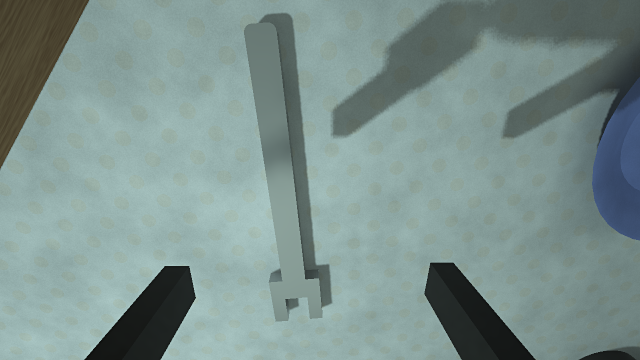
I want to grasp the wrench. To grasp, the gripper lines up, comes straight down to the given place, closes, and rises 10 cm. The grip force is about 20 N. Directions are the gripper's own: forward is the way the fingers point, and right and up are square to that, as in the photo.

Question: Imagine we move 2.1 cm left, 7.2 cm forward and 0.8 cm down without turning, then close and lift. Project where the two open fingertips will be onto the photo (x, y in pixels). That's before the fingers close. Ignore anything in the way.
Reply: (212, 217) and (352, 216)

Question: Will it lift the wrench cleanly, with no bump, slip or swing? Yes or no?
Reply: No

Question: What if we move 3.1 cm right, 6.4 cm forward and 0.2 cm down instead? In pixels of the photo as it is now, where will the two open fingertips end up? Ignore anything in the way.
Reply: (282, 214) and (427, 214)

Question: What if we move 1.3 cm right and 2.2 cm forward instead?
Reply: (237, 249) and (430, 247)

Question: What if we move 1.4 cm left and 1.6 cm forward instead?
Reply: (180, 256) and (384, 254)
